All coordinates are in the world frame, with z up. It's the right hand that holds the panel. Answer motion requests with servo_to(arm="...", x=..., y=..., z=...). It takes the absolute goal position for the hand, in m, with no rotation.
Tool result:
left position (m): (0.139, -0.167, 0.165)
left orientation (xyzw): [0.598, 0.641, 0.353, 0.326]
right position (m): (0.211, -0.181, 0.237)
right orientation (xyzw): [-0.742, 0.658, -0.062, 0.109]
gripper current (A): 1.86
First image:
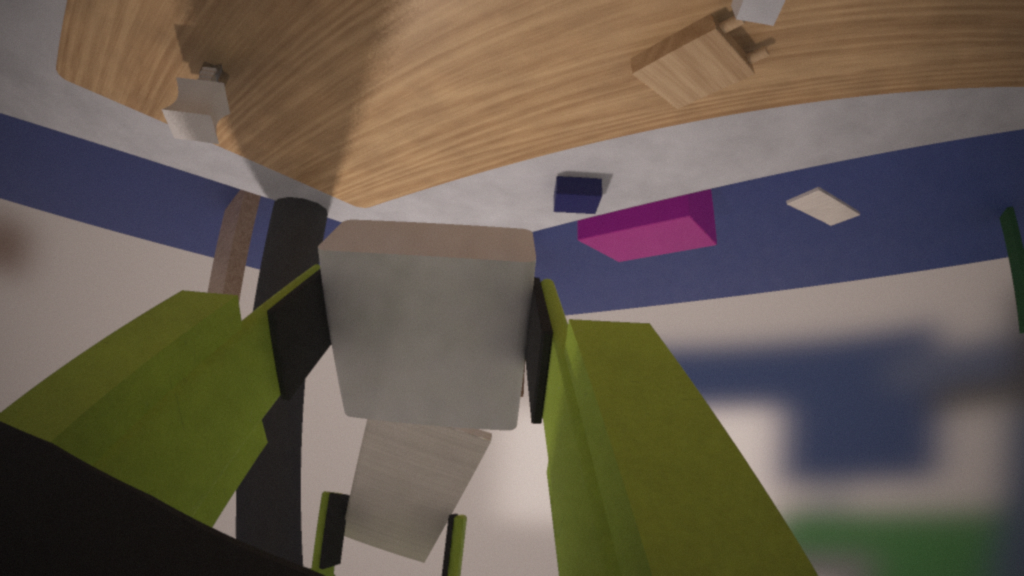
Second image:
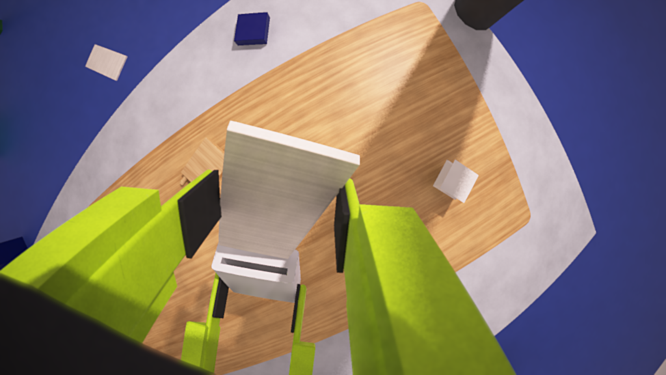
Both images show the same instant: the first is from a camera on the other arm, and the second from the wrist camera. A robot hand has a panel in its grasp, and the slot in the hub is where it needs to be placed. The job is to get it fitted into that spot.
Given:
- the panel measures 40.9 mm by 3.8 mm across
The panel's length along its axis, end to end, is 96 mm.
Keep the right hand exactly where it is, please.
servo_to(arm="right", x=0.211, y=-0.181, z=0.237)
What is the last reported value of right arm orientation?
[-0.742, 0.658, -0.062, 0.109]
